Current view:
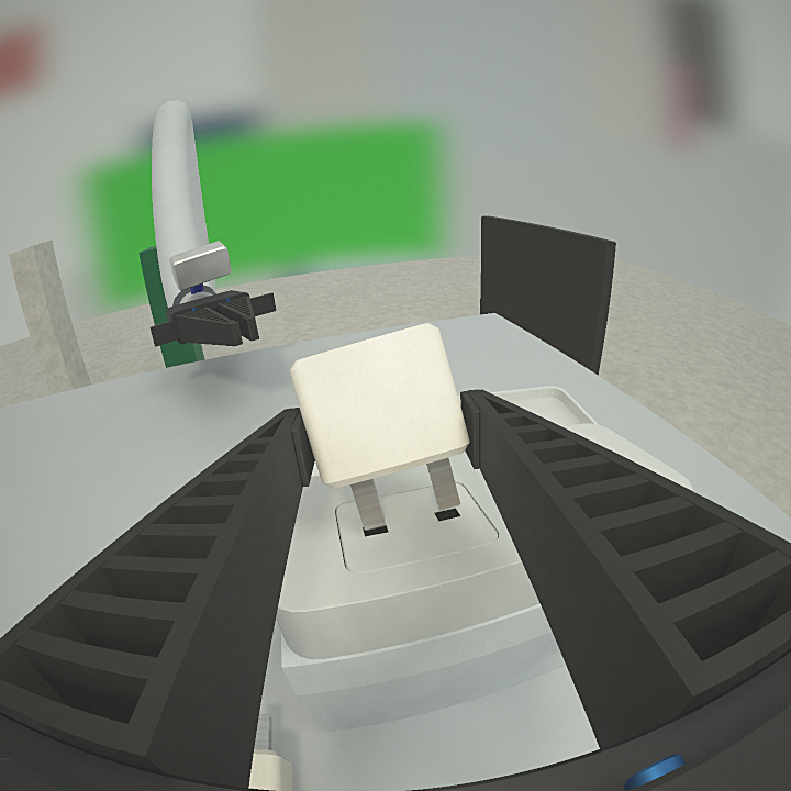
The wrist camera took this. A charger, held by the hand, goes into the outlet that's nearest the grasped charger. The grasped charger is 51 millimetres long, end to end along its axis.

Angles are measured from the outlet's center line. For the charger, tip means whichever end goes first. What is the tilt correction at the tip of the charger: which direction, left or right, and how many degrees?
Left, 11°
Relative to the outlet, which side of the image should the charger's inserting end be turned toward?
Left
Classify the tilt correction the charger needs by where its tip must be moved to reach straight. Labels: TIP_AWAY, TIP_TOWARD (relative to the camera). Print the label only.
TIP_AWAY
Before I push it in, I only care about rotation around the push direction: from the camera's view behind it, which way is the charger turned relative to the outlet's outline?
Clockwise
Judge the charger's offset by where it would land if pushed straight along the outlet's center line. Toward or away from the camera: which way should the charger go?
Away from the camera
